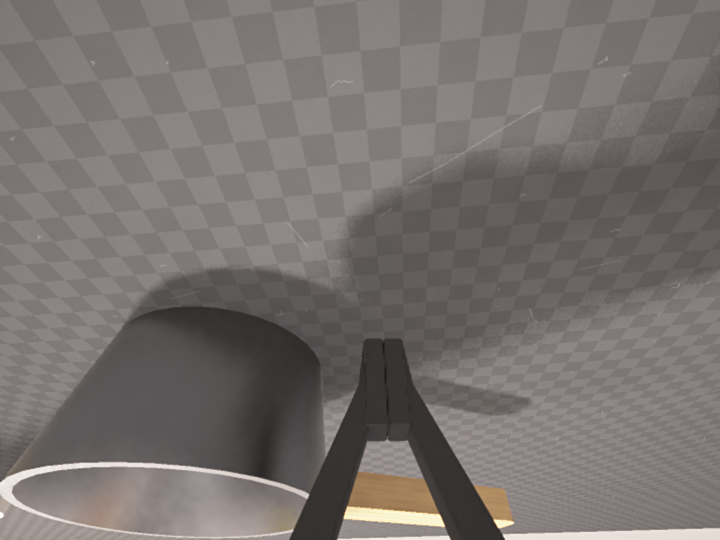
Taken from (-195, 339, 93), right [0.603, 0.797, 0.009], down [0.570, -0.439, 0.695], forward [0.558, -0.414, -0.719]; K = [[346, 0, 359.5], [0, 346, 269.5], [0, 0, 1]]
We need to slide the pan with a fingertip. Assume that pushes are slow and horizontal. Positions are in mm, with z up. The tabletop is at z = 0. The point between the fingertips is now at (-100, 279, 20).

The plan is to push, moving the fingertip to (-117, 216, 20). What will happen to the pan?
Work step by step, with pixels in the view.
The push goes from (382, 348) to (237, 380).
In the view, it goes mostly left.
The center of mass is at (224, 419). Projected to the push's height, it's at (227, 409).
The push's line passes above the center of mass.
Pushing left, above the center of mass, turns it counterclockwise.
Answer: It slides, and turns counterclockwise by about 25° (seen from above).

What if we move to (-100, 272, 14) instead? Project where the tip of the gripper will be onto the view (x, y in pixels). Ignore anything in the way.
(367, 342)
